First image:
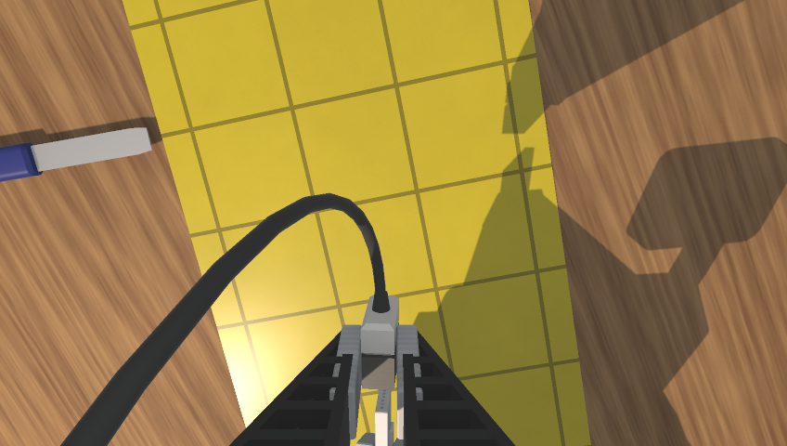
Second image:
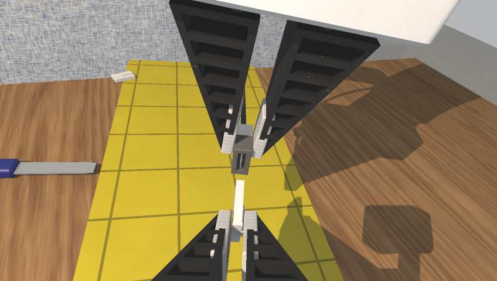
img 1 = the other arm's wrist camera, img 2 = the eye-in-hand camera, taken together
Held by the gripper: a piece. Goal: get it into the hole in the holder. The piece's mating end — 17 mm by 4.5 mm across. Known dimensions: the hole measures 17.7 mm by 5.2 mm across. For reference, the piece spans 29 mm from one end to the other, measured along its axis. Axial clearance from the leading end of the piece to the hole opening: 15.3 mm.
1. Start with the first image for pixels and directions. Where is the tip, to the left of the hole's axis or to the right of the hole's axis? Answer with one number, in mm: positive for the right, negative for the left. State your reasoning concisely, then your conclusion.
Tip at [383, 396], hole at [381, 369]
Gap along the axis ≈ 15.3 mm
Pushed straight in, it lands at [383, 361]
Its miss has a component of 1.9 px to the right
Scale that way ≈ 2.77 px/mm
Offset = 1.9 / 2.77 = 0.7 mm
Answer: 0.7
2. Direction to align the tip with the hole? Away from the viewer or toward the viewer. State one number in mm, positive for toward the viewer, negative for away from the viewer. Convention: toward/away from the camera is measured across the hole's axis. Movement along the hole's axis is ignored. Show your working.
The first image: tip at [383, 396], hole at [381, 369]
The second image: tip at [239, 188], hole at [240, 162]
Let g be the gap along the axis, d the offset away from the first image's camera, and s the offset to the right in the first image
s ≈ 0.7 mm
In the first image it looks 9.9 mm out along the axis: 0.82 g - 0.57 d = 9.9
In the second image it looks 14.8 mm out along the axis: 0.77 g + 0.63 d + 0.1 s = 14.8
Solving: g = 15.3 mm, d = 4.7 mm
Answer: 4.7
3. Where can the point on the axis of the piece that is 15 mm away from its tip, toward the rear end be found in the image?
[383, 429]
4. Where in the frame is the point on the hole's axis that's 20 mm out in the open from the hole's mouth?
[381, 416]
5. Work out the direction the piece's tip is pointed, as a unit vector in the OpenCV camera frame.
[0.00, -0.95, -0.30]
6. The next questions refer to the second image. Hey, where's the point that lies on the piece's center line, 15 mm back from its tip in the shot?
[237, 210]
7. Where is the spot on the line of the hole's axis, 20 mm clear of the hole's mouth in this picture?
[239, 190]
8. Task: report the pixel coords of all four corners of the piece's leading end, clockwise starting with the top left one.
[236, 179], [244, 180], [241, 196], [234, 196]
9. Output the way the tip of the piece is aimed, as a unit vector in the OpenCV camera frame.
[0.04, -0.71, 0.70]
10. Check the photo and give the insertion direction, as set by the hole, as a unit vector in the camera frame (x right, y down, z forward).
[0.04, -0.71, 0.70]
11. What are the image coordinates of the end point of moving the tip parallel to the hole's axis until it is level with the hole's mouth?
[240, 167]
